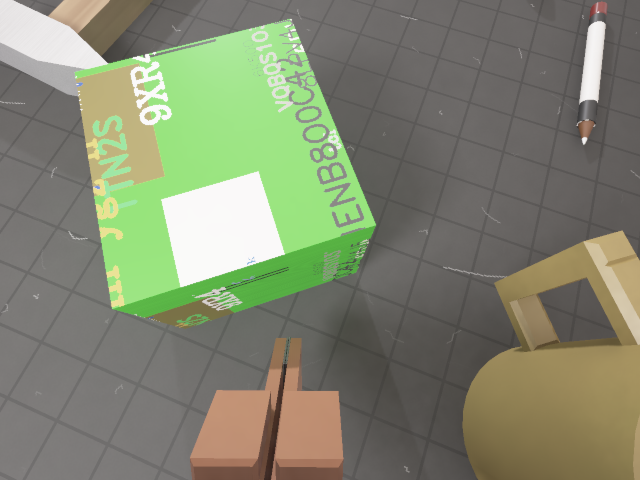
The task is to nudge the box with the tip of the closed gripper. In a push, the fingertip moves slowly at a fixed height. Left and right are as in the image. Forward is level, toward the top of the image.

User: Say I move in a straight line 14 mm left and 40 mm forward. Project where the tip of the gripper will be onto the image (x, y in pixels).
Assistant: (255, 256)

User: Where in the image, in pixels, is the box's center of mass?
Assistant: (234, 185)

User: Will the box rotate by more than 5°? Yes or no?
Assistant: No

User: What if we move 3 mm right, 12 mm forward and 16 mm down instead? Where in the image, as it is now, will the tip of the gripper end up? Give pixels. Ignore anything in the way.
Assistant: (299, 332)

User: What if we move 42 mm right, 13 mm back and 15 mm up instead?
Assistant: (421, 406)

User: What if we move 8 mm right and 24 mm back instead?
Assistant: (310, 436)

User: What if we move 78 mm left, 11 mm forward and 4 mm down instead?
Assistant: (83, 333)
